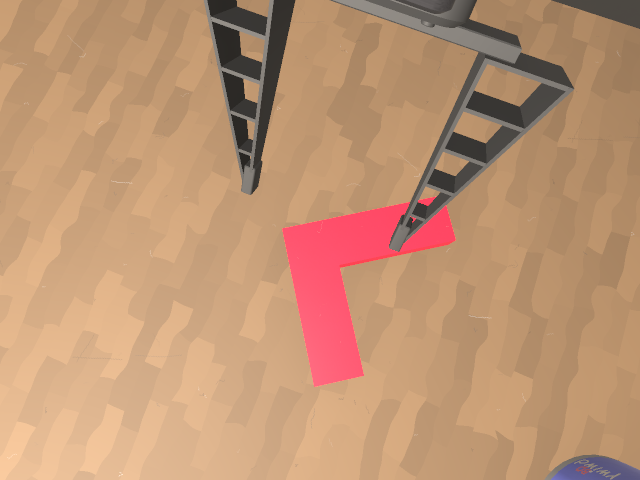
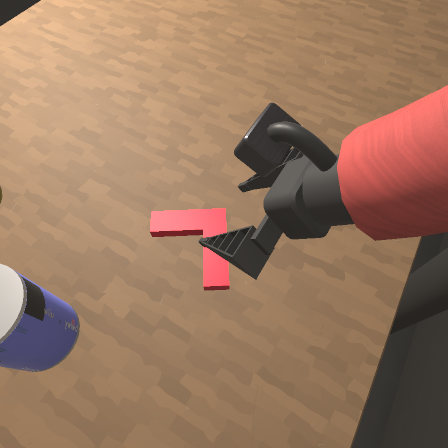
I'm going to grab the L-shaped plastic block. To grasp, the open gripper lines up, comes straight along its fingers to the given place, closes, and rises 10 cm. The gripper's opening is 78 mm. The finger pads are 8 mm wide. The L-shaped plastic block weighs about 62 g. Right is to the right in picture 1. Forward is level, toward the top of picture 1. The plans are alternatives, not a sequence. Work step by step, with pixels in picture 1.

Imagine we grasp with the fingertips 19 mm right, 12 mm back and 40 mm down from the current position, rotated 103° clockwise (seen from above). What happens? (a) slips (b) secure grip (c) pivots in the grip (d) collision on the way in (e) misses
Open fingertips: [316, 303] and [385, 201]
Their height above the table: 0 mm
Way in: a finger hits the L-shaped plastic block at [416, 209].
Answer: d

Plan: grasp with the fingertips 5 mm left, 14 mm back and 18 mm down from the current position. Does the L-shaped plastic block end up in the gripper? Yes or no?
Open fingertips: [249, 223] and [375, 272]
Their height above the table: 22 mm
Way in: clear.
Between the pads: nothing. They close 6 mm short of it.
Answer: No

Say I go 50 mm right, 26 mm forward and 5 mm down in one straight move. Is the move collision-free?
Path of the gripper's tip: [321, 216] to [409, 173]
Height above the table: 39 mm to 35 mm
Nothing is in the way.
Answer: Yes
